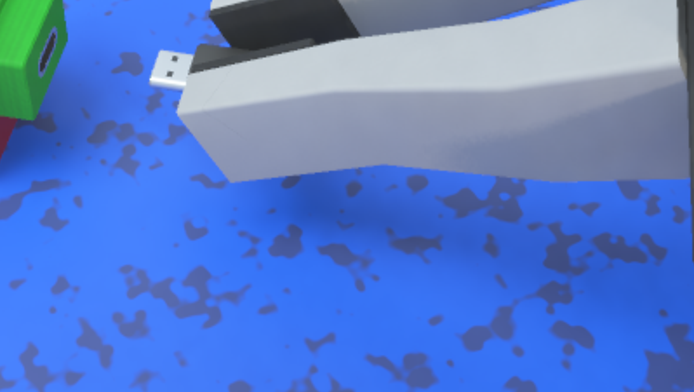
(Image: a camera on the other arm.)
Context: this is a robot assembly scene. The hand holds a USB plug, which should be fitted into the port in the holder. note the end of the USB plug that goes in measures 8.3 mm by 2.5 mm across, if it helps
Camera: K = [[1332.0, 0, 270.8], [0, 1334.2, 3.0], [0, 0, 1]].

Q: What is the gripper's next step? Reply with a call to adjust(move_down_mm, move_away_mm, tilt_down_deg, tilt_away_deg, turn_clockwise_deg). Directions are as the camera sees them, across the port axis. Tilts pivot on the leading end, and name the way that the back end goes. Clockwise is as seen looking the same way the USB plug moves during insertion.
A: adjust(0.0, 0.0, 0, 0, 0)
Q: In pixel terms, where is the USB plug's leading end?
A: (154, 68)
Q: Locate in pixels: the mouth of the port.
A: (47, 51)
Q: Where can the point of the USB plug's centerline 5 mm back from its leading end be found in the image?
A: (182, 72)
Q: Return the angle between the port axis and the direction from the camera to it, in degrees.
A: 73°
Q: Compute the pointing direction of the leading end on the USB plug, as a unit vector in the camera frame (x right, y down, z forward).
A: [-0.98, -0.14, 0.13]
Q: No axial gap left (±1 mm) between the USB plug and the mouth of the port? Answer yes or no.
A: no
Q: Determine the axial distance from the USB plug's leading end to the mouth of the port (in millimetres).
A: 19.9 mm
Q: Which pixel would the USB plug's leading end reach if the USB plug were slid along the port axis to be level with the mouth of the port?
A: (47, 52)
